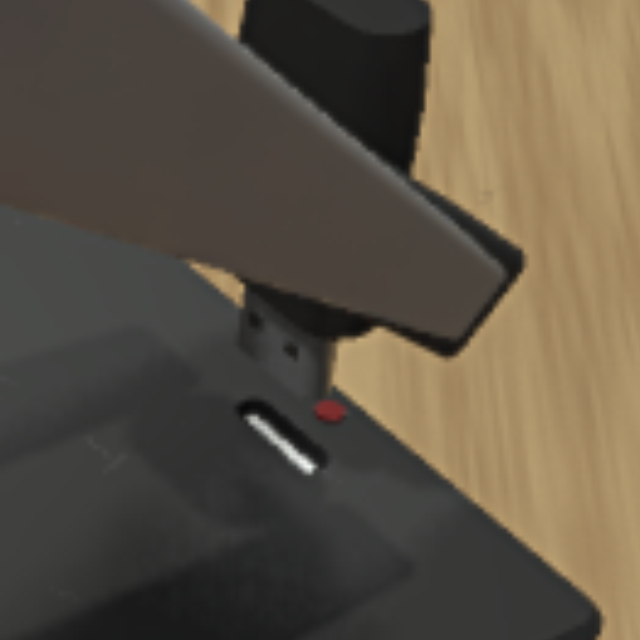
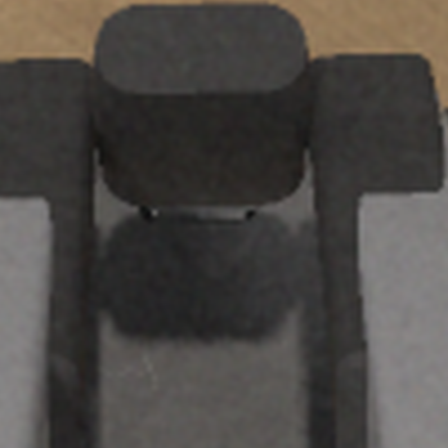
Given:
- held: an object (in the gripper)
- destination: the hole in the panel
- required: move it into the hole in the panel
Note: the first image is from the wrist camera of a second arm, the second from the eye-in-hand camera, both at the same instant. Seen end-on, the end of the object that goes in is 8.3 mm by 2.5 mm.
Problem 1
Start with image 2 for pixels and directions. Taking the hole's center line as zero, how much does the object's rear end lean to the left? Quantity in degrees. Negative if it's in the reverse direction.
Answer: 1
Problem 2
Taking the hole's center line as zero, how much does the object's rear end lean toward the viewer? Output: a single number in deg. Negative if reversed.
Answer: 0
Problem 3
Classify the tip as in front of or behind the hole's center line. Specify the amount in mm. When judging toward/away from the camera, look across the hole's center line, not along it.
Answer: In front, 1.4 mm
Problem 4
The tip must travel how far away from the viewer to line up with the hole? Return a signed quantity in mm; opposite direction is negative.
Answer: 1.4
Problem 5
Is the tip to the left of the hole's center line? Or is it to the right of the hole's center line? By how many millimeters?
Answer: Right, 0.4 mm
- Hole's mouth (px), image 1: (282, 434)
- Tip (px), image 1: (282, 368)
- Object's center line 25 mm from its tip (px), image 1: (332, 45)
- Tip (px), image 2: (203, 195)
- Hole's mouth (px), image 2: (197, 204)
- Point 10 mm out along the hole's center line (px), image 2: (199, 160)
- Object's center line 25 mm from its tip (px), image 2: (201, 72)
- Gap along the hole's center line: 6.7 mm
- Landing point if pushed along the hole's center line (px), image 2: (202, 224)
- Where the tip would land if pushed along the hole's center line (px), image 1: (269, 443)
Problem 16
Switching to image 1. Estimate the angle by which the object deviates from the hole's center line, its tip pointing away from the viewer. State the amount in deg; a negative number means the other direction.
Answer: -1
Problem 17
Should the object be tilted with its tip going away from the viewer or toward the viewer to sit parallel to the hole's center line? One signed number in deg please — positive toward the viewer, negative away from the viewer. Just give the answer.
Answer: -1
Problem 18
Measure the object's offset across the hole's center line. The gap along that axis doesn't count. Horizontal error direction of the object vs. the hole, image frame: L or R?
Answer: L
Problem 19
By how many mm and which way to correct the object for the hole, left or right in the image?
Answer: 0.8 mm right
